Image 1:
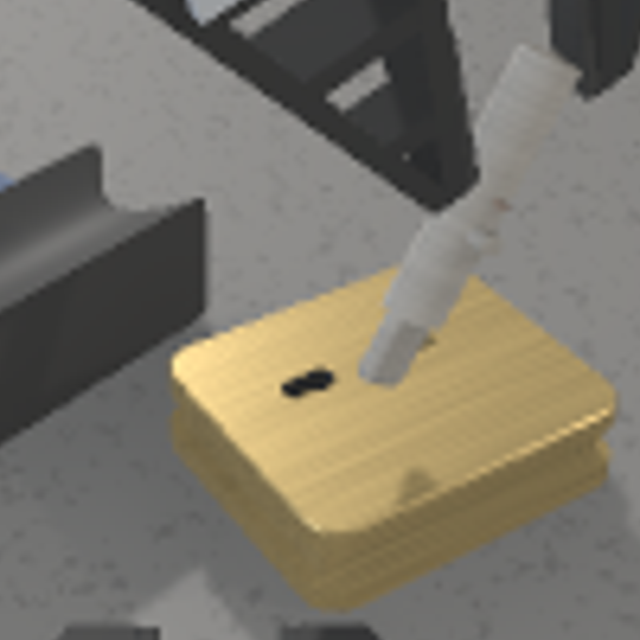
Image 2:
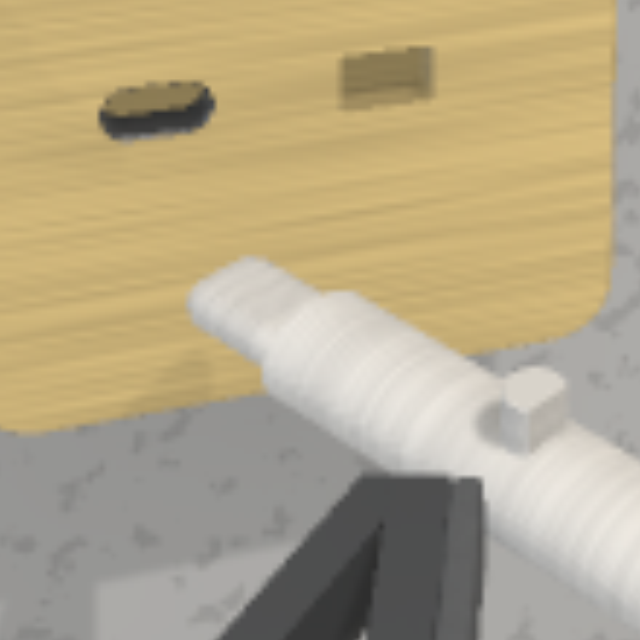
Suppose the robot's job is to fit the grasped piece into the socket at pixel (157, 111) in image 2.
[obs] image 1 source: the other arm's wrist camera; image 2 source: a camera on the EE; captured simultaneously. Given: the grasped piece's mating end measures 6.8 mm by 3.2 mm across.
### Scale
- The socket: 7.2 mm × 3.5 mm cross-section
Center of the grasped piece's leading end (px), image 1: (377, 379)
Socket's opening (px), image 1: (309, 383)
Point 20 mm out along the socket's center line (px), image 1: (311, 253)
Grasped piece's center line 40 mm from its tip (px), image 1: (534, 88)
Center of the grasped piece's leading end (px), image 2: (222, 286)
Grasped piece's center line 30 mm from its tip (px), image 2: (551, 490)
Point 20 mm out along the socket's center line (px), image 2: (202, 267)
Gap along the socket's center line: 7 mm
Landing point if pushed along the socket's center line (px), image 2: (207, 236)
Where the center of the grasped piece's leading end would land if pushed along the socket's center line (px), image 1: (375, 421)

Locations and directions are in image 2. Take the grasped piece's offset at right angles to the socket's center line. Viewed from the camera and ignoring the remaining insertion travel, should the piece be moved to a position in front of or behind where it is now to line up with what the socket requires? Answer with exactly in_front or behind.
in_front

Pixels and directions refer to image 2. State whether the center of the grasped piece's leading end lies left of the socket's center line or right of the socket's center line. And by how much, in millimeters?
Right, 1 mm

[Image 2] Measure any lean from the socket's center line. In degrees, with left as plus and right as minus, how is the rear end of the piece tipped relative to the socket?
-29.2°

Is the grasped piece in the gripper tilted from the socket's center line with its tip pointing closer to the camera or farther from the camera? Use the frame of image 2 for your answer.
Closer

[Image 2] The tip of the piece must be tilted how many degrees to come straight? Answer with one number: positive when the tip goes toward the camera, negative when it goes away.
-7.8°

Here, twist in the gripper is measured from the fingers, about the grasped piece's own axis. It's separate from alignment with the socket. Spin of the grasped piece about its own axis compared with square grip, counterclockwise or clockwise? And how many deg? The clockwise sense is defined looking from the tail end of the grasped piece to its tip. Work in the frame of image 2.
Clockwise, 1.8°

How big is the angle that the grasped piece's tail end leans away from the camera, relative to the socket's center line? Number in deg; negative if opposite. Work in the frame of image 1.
17.8

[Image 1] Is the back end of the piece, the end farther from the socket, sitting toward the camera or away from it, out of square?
Away from it
